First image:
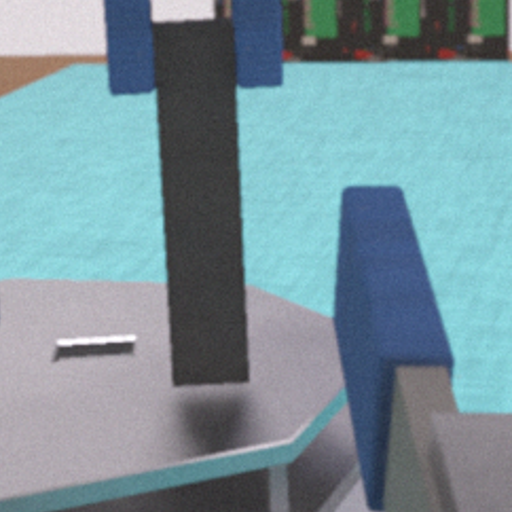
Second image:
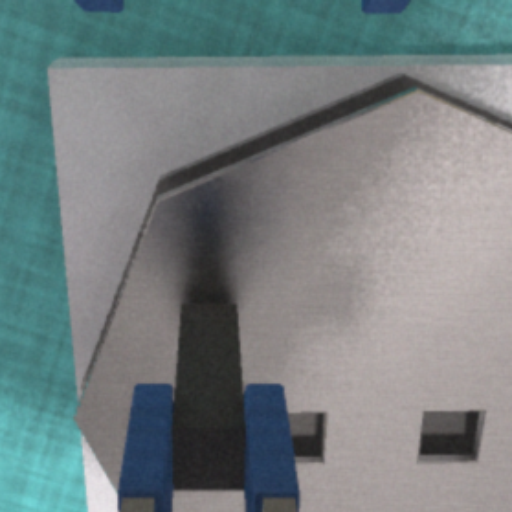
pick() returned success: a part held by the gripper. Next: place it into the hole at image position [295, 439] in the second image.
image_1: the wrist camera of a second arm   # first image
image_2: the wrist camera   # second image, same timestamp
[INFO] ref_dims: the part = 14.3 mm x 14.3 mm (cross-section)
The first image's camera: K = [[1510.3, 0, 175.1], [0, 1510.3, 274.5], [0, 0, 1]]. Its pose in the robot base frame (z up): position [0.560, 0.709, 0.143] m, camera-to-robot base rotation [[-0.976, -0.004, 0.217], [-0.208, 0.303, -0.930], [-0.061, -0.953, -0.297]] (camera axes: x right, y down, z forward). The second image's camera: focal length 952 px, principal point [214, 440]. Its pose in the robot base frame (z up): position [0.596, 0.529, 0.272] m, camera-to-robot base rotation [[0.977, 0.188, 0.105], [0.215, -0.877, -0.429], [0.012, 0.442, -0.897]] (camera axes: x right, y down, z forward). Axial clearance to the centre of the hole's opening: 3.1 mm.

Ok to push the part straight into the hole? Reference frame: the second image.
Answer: No. Tilt the part's tail end 2 degrees away from the camera, pivoting on its tip. Move the part 20 mm right and 37 mm away from the camera. Then slide it straight in.
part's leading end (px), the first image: [210, 373]
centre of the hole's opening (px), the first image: [94, 349]
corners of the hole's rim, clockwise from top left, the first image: [58, 341], [133, 337], [131, 356], [53, 361]
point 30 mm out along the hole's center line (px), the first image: [83, 209]
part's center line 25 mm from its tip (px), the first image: [203, 244]
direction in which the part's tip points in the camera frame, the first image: [0.05, 0.97, 0.24]
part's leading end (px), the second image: [209, 330]
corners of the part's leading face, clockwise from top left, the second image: [180, 303], [237, 303], [236, 355], [181, 355]
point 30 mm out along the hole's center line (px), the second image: [305, 501]
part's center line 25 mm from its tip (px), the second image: [209, 371]
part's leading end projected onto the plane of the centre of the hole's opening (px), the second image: [209, 324]
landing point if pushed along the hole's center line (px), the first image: [211, 389]
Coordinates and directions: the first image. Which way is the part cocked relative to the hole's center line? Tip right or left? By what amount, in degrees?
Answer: 0 degrees
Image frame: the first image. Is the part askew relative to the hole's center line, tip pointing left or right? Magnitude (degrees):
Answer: 0 degrees
